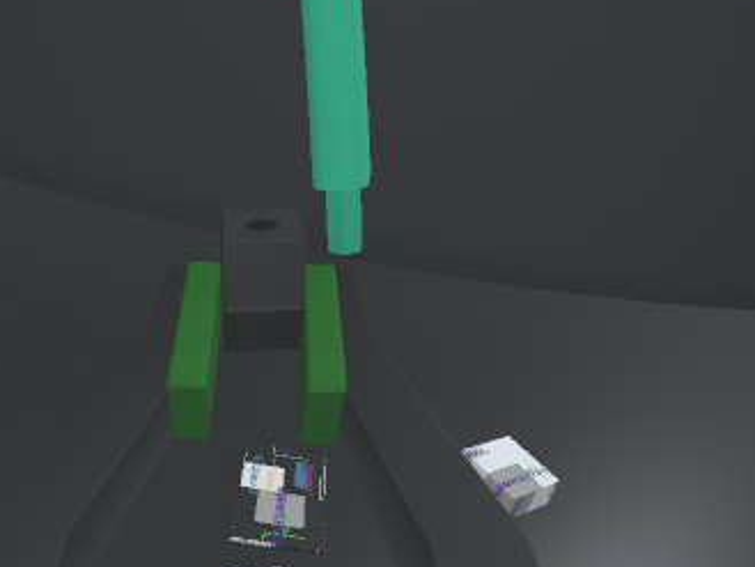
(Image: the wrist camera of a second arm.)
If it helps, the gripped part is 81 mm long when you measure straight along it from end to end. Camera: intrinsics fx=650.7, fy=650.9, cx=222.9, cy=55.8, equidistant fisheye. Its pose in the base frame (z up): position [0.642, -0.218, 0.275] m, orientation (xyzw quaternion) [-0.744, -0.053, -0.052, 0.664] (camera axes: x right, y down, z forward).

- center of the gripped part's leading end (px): (345, 249)
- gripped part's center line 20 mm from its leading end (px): (340, 130)
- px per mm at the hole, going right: 5.4
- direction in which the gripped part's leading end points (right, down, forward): [0.08, 1.00, 0.06]
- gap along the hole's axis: 1 mm
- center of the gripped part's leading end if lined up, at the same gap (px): (260, 218)
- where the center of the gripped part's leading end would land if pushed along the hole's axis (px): (345, 255)
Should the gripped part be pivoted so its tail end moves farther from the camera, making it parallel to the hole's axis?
no
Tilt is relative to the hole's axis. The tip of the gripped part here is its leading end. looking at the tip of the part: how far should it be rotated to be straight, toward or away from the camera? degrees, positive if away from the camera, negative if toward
+4°
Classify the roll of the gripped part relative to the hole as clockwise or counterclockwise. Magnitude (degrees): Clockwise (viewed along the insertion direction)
Can't tell exactly from this view: somewhere between 31° clockwise and 2° clockwise. A closer look or another angle would help.
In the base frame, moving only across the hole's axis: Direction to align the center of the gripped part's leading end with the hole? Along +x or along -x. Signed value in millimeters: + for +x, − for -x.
-13
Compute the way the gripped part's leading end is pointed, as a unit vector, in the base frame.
[0.23, -0.05, -0.97]
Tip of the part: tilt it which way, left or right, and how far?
4° to the left
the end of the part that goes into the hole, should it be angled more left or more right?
left
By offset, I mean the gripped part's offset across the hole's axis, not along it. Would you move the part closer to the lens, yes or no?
No
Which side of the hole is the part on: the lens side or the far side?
the lens side
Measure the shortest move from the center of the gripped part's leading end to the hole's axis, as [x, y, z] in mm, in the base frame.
[-13.1, 15.0, -1.8]
